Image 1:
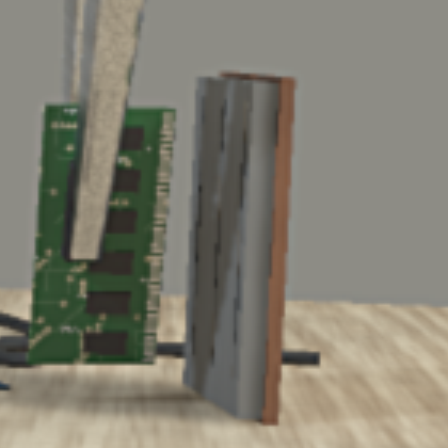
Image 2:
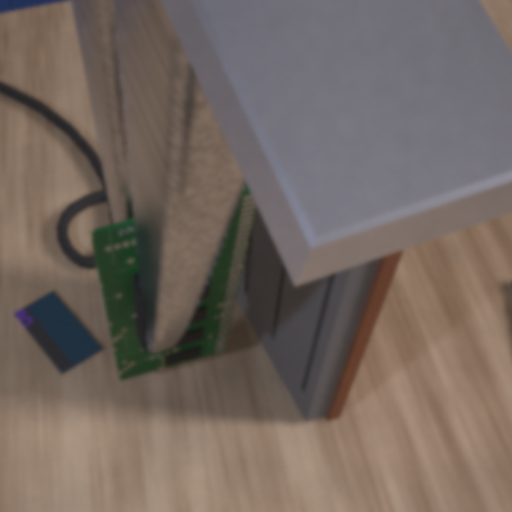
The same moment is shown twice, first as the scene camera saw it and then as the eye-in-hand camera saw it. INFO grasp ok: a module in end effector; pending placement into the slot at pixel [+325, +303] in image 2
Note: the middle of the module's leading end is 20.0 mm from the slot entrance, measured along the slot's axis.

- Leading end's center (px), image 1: (164, 239)
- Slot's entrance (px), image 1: (239, 241)
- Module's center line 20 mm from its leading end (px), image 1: (103, 237)
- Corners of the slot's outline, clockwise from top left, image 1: (245, 105), (247, 105), (234, 375), (232, 374)
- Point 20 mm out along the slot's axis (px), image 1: (179, 239)
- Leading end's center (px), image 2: (237, 287)
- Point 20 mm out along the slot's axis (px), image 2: (262, 325)
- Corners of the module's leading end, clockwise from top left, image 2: (257, 189), (259, 194), (224, 349), (223, 345)
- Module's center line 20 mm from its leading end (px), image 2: (175, 304)
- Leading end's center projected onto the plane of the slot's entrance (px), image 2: (297, 267)
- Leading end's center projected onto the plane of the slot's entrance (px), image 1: (224, 240)

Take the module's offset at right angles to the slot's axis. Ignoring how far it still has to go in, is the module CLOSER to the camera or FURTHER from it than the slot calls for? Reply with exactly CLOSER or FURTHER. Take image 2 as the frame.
FURTHER

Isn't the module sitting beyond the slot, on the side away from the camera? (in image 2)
Yes

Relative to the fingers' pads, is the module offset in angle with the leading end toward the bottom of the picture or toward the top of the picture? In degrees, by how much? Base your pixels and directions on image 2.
Down, 4°

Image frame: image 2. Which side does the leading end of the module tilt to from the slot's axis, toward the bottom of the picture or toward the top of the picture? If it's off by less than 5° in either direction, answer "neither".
neither

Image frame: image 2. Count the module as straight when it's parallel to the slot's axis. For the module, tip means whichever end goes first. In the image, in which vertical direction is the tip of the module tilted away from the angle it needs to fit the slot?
Down

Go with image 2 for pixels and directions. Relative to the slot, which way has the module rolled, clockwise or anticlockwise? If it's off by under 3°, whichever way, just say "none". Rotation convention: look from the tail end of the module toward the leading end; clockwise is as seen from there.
Clockwise

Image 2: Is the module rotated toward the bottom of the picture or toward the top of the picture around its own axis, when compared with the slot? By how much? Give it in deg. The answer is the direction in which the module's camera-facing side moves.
Down, 14°

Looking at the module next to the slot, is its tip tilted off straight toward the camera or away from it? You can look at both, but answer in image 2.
Its tip is tilted off toward the camera.

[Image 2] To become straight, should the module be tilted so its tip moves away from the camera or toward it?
It should be tilted so its tip moves away from the camera.

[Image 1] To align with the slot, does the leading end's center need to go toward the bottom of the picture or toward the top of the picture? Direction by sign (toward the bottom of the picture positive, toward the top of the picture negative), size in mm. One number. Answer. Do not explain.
0.1
